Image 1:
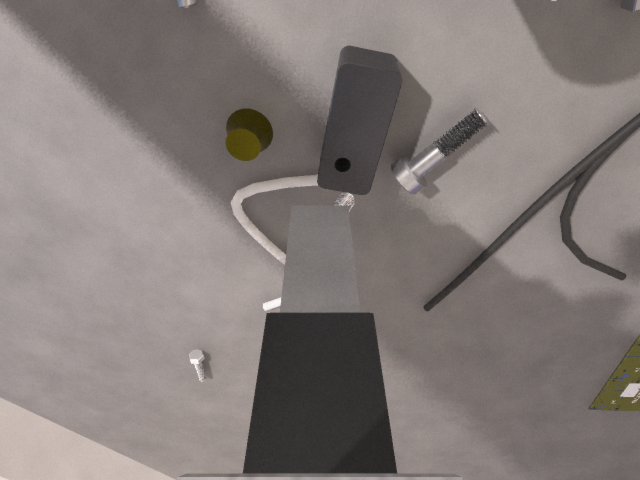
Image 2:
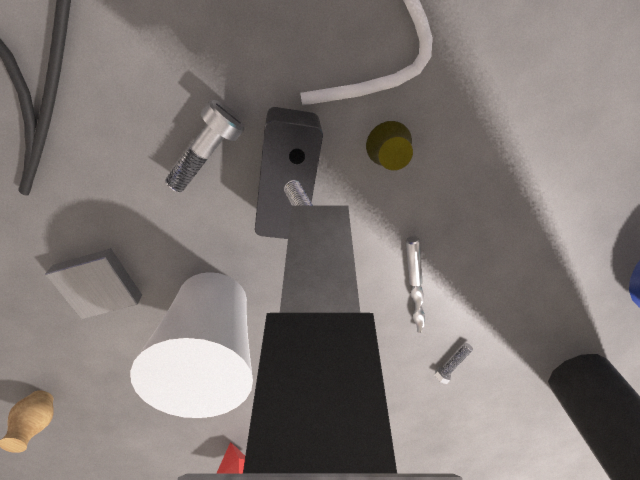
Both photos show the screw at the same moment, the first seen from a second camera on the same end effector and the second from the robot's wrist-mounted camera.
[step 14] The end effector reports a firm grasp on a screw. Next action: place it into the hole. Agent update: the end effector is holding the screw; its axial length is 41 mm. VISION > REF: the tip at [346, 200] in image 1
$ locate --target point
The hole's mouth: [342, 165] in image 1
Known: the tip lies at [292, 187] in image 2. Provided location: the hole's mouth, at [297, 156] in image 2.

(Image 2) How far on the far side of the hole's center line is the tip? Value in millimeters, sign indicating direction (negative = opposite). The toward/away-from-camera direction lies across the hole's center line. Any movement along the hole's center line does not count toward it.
1.7
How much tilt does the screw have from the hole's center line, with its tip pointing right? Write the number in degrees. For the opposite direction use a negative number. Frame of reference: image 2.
-16
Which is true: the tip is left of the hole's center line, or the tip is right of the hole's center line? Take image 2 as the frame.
Left
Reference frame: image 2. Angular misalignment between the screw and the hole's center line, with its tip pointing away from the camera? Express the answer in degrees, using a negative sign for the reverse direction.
-9
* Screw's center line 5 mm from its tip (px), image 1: [343, 204]
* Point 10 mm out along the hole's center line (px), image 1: [342, 174]
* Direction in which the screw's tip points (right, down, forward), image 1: [0.34, -0.47, 0.81]
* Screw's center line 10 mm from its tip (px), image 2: [299, 199]
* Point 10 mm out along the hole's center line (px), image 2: [297, 163]
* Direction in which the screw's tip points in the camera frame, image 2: [-0.34, -0.62, 0.71]
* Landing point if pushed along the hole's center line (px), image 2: [291, 159]
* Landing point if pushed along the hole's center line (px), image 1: [348, 162]
